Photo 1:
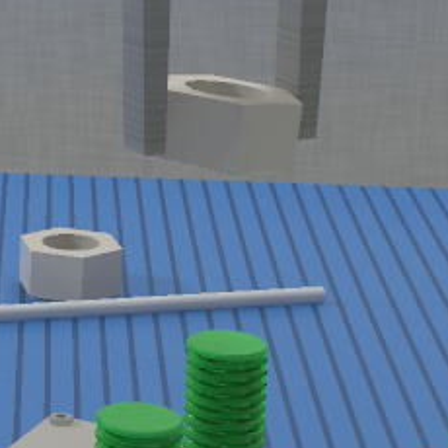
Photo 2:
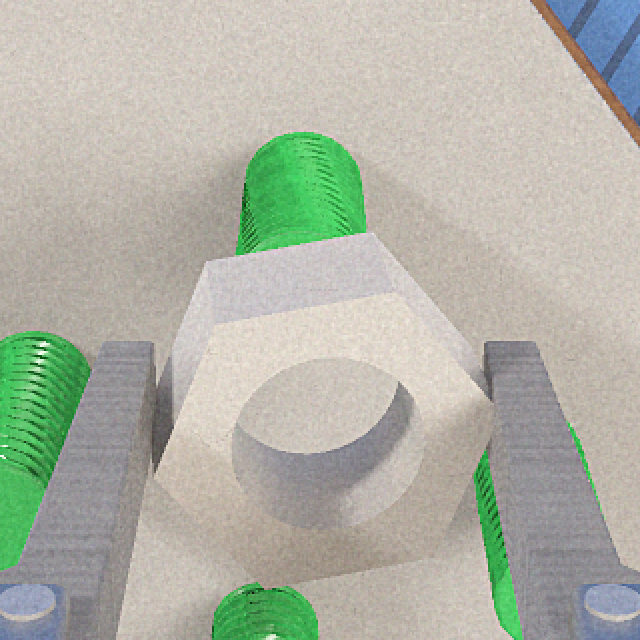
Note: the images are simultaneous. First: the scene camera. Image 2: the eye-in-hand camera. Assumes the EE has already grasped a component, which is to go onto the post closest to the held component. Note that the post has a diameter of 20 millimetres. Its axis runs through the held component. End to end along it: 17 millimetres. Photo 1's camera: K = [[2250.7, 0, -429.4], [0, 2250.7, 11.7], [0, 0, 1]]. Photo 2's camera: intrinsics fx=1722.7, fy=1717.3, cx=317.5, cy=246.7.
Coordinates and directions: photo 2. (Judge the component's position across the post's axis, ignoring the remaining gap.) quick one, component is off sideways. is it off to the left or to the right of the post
to the right
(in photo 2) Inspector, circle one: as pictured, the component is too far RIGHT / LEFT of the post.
Right
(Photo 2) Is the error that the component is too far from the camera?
No
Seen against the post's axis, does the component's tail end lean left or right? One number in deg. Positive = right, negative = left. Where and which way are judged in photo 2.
7
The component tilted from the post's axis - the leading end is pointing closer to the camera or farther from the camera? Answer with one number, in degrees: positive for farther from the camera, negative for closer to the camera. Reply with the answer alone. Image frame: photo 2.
-1
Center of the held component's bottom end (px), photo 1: [217, 156]
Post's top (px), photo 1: [227, 342]
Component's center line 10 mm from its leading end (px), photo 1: [223, 117]
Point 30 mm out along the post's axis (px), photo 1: [231, 224]
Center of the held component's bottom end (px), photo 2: [310, 373]
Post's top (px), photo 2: [300, 297]
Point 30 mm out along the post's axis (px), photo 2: [298, 393]
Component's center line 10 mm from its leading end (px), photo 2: [320, 414]
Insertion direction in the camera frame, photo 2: [0.00, -0.37, 0.93]
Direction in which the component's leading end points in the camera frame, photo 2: [-0.11, -0.37, 0.92]
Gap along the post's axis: 44.4 mm
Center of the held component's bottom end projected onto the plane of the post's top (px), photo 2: [311, 234]
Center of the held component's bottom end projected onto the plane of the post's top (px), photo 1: [210, 329]
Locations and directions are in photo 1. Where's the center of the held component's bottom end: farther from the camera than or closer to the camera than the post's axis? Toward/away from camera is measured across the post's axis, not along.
Farther
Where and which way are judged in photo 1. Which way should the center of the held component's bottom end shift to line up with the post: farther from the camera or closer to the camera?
Closer
